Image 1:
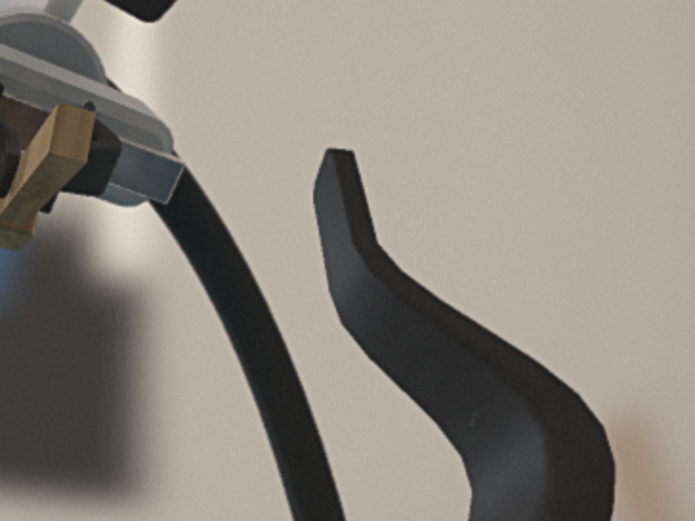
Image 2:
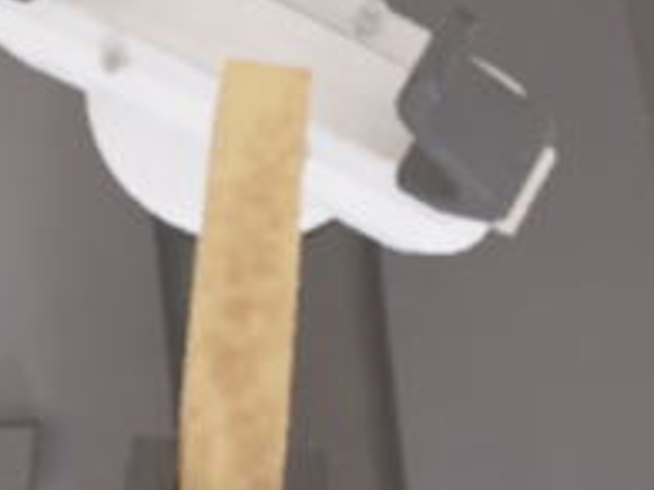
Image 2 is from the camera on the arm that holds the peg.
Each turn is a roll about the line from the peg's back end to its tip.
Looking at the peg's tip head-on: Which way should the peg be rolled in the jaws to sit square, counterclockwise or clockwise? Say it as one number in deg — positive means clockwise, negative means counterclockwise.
5.4
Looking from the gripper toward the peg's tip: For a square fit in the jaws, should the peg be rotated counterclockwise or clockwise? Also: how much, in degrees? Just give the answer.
Counterclockwise, 5.4°
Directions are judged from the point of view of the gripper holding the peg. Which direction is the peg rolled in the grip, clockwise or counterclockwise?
Clockwise
